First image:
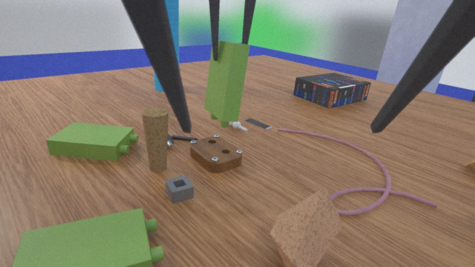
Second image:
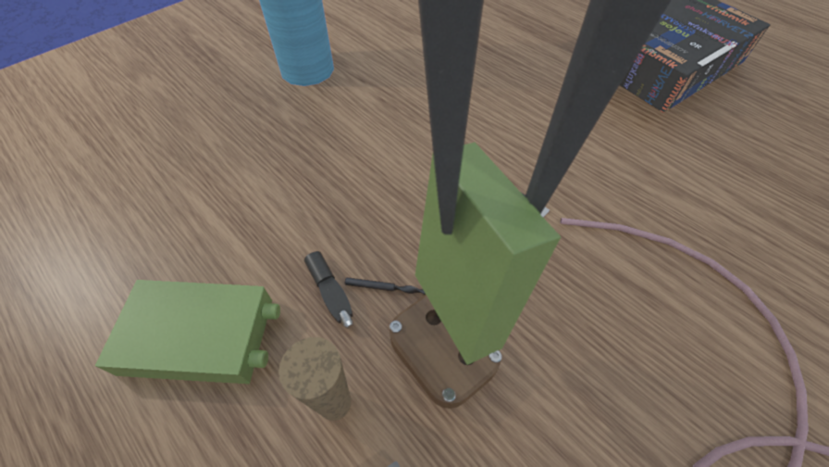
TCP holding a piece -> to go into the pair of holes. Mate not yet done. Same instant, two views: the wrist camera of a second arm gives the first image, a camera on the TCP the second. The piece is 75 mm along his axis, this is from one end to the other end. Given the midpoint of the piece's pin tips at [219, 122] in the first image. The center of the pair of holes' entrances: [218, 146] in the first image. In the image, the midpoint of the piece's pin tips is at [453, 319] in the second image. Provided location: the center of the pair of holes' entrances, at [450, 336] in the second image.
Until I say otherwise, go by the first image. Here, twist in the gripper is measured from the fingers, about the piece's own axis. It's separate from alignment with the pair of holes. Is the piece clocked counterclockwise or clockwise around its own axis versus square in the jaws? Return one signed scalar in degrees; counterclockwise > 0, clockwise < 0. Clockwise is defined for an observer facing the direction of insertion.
26

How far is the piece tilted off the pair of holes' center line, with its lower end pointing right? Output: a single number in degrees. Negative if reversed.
-5

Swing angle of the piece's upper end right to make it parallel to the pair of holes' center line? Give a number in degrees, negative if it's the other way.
-5

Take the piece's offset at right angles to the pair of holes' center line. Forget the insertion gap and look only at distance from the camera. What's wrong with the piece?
Too close to the camera.

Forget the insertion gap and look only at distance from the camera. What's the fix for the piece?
Move it away from the camera.

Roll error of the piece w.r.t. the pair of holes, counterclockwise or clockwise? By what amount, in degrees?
Clockwise, 12 degrees

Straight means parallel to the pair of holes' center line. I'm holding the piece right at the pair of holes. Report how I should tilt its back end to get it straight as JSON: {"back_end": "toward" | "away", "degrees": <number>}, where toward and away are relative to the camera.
{"back_end": "toward", "degrees": 7}

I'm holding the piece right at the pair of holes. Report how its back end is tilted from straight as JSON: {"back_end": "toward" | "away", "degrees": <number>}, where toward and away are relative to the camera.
{"back_end": "away", "degrees": 7}

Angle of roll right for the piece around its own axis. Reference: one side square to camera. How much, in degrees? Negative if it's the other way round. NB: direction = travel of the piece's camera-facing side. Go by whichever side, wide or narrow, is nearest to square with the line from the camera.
25
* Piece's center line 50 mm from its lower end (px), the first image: [226, 70]
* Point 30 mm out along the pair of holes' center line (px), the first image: [220, 119]
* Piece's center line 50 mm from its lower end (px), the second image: [475, 245]
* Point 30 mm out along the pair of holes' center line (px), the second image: [454, 311]
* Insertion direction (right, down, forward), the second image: [0.00, 0.56, 0.83]
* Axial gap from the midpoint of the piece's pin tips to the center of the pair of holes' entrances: 28 mm
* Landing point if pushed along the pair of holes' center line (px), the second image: [448, 342]
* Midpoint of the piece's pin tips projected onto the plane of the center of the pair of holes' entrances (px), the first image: [217, 147]

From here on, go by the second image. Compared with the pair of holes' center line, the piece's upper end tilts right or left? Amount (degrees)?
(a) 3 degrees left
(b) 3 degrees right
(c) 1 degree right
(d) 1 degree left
b
